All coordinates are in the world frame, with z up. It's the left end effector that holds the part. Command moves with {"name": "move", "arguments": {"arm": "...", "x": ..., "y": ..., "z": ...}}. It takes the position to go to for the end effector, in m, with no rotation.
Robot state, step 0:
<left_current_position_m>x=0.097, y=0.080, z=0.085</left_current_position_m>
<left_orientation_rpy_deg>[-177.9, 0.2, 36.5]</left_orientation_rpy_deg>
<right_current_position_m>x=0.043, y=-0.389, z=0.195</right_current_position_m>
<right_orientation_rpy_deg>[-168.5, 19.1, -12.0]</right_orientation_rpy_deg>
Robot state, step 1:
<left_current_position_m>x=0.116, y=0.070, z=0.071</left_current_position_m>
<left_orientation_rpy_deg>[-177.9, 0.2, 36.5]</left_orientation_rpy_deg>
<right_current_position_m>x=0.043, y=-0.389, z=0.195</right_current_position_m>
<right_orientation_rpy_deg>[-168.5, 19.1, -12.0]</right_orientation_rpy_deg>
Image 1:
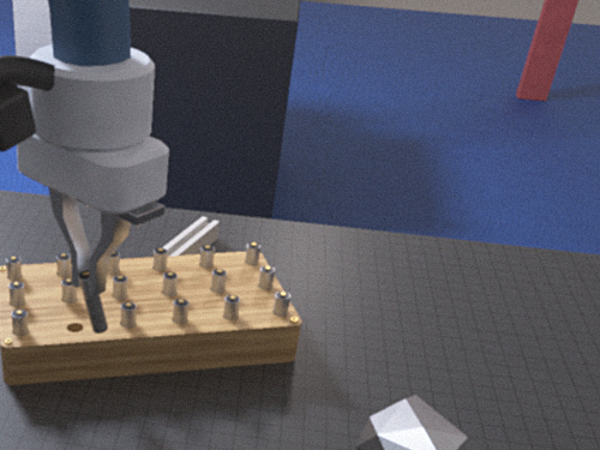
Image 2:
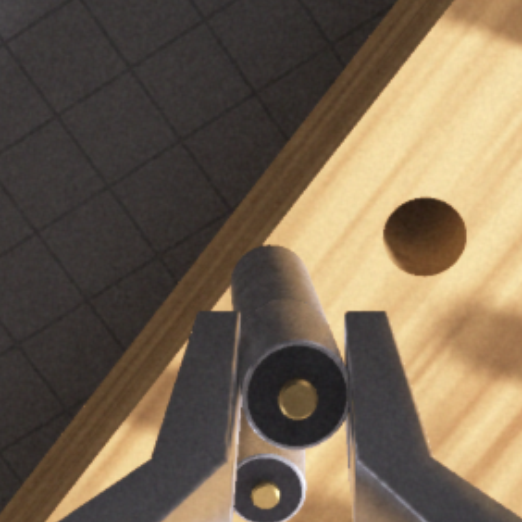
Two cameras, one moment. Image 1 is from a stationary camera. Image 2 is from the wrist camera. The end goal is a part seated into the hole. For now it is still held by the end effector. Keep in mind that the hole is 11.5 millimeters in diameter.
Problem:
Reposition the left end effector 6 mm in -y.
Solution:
{"name": "move", "arguments": {"arm": "left", "x": 0.116, "y": 0.064, "z": 0.071}}

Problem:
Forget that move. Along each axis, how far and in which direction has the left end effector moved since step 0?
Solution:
x=0.019, y=-0.010, z=-0.014

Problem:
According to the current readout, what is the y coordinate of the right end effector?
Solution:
-0.389
